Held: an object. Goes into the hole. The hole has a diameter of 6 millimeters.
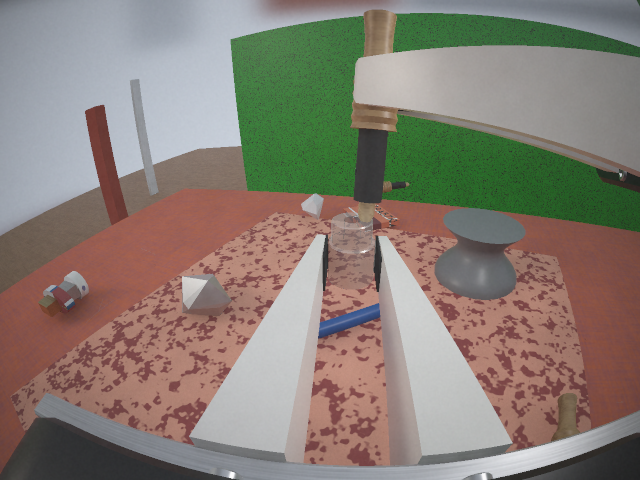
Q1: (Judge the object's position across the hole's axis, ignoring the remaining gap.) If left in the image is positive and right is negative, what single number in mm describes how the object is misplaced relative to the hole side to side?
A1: -4.5 mm

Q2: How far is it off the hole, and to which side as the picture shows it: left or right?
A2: 4.5 mm to the right

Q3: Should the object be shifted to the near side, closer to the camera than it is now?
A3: No

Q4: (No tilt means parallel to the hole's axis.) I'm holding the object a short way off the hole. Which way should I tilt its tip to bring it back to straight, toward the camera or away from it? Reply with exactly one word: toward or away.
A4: away

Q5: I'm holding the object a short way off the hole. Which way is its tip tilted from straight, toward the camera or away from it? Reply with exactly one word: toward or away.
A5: toward

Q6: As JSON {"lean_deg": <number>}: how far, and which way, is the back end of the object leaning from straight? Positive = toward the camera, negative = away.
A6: {"lean_deg": -9}

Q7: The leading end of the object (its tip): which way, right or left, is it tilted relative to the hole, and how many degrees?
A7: Left, 3°

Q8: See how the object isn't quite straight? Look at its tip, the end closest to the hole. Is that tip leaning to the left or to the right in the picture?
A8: Left

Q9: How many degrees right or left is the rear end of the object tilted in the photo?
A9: 3° right.
